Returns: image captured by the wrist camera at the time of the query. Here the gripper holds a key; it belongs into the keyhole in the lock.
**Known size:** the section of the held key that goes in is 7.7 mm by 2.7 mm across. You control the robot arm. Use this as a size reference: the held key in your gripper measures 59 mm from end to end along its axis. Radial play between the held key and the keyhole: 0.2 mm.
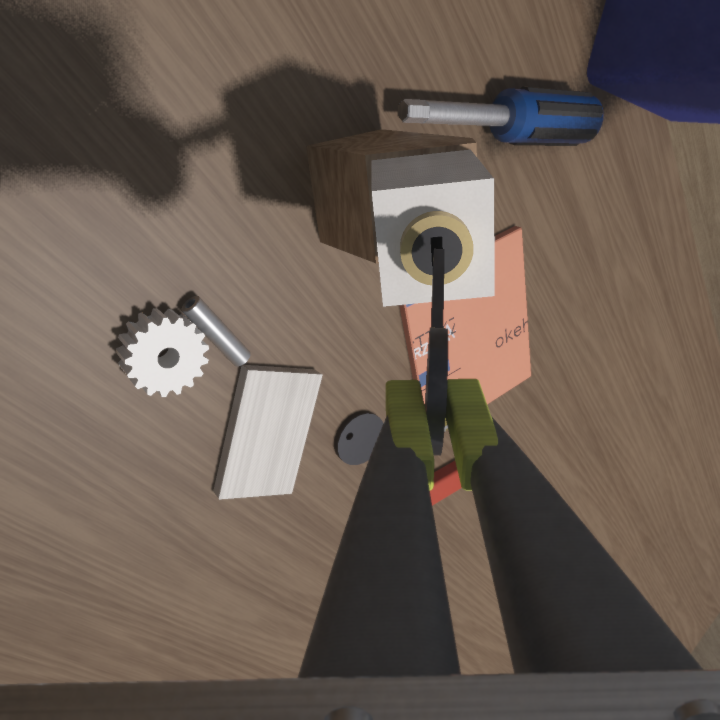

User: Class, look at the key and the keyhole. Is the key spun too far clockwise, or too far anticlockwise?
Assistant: clockwise
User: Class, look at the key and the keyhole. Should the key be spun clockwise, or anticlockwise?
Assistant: anticlockwise
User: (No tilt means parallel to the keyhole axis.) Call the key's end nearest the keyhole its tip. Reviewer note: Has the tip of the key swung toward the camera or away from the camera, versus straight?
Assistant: The tip has swung 18° toward the camera.
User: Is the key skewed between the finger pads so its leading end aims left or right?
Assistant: Right
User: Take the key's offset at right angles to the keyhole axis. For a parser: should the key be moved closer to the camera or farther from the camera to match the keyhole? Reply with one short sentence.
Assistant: It should be moved farther from the camera.
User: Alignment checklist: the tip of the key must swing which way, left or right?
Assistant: left
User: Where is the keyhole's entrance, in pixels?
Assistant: (437, 251)
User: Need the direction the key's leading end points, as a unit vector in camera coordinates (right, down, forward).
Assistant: [0.10, -0.75, 0.65]
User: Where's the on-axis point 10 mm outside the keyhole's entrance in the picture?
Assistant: (440, 264)
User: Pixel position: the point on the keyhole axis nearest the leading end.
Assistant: (439, 258)
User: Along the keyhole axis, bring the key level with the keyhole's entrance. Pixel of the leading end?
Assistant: (436, 246)
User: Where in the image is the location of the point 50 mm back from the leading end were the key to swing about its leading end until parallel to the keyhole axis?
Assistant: (464, 338)
